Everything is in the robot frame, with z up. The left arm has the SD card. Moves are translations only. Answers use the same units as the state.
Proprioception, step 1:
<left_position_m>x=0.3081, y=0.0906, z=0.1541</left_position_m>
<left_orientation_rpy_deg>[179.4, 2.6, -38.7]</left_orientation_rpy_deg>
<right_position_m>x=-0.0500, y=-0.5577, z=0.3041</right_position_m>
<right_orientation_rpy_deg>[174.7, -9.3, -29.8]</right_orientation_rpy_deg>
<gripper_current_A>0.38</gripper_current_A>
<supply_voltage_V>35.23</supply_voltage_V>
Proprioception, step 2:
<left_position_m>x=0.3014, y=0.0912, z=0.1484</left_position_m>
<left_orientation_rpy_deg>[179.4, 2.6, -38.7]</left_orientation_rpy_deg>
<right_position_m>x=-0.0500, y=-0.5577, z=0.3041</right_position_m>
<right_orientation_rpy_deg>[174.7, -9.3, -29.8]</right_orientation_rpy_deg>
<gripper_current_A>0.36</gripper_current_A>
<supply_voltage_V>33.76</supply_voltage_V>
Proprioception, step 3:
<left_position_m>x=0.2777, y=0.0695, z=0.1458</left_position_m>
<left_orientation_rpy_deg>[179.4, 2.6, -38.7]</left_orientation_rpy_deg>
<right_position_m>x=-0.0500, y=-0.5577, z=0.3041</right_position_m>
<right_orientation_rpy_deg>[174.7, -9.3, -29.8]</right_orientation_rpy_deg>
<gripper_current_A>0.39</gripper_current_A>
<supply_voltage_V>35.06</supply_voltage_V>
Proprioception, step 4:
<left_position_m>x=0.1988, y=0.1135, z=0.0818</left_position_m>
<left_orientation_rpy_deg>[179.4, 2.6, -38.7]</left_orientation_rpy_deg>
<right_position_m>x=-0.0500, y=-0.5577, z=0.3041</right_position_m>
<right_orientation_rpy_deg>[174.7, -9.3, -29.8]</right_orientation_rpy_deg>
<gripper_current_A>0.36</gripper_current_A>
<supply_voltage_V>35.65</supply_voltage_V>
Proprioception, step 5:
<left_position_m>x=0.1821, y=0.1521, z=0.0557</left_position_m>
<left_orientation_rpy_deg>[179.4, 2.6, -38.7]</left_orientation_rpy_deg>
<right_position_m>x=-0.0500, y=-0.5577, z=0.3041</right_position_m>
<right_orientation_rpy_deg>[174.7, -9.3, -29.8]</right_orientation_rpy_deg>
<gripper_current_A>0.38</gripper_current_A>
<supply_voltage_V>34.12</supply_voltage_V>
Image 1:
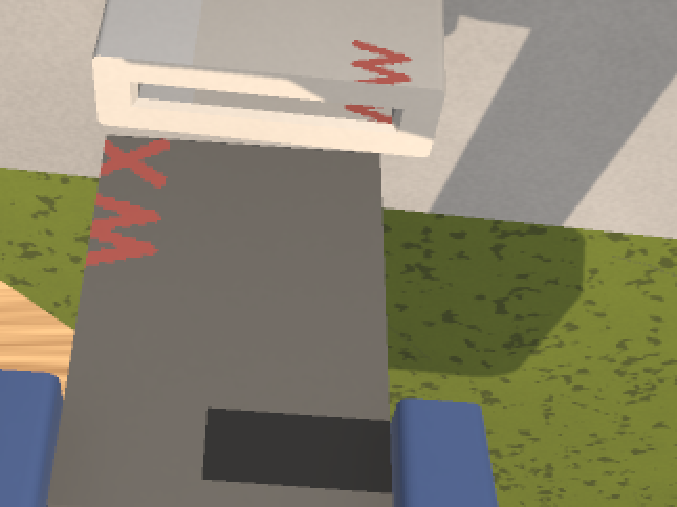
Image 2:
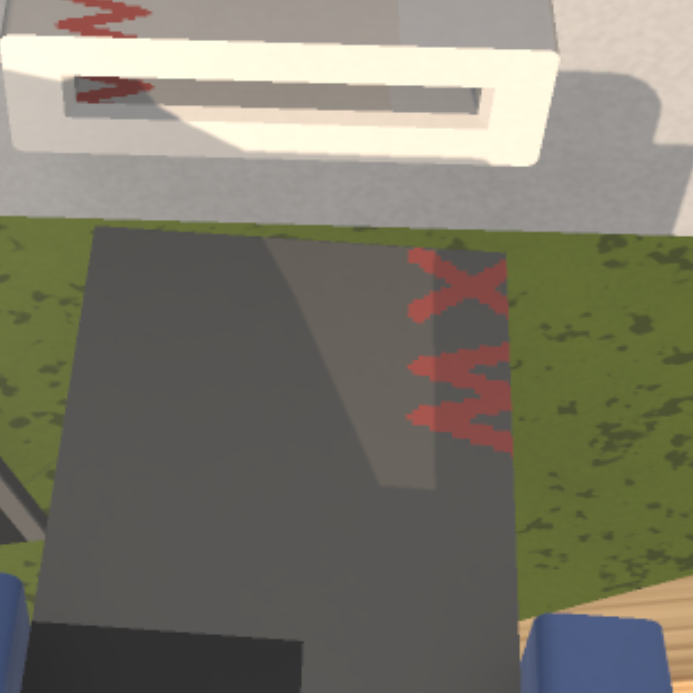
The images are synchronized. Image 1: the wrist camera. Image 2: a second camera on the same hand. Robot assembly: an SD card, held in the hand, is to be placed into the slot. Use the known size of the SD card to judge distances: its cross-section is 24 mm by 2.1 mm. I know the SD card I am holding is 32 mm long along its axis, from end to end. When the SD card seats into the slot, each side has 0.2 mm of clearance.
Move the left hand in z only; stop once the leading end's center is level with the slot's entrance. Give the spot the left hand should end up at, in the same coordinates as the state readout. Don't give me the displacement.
x=0.1821, y=0.1521, z=0.0479

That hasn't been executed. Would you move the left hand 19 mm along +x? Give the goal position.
x=0.2011, y=0.1521, z=0.0557
